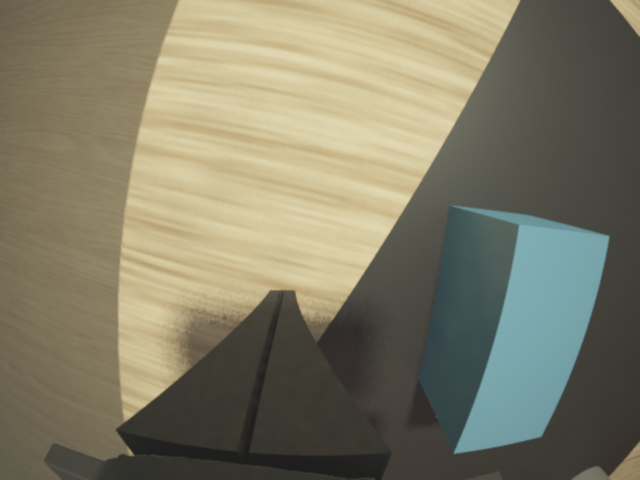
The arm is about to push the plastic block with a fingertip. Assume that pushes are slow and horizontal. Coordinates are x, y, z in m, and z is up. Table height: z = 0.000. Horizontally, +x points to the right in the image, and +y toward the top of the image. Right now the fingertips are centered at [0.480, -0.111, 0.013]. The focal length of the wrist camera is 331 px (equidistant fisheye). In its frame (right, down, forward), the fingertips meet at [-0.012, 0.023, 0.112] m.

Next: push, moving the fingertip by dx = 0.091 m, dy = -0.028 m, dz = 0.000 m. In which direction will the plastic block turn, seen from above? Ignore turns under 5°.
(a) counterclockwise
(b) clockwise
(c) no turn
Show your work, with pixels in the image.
The push goes from [283, 305] to [505, 358].
In the image, it goes mostly right.
The center of mass is at [503, 323]. Projected to the push's height, it's at [489, 312].
The push's line passes below the center of mass.
Pushing right, below the center of mass, turns it counterclockwise.
Answer: a

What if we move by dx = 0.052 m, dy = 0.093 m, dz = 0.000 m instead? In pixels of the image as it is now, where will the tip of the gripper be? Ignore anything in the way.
[435, 40]

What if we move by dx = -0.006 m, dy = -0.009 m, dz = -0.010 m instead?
[271, 316]
